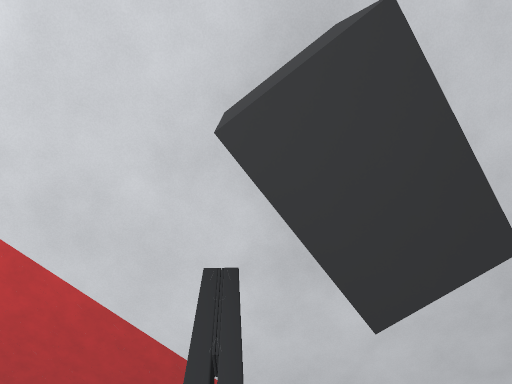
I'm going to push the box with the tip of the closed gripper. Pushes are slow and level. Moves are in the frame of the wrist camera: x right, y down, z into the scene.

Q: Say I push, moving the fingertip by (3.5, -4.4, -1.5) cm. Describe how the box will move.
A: It slides, and turns clockwise by about 20° (seen from above).
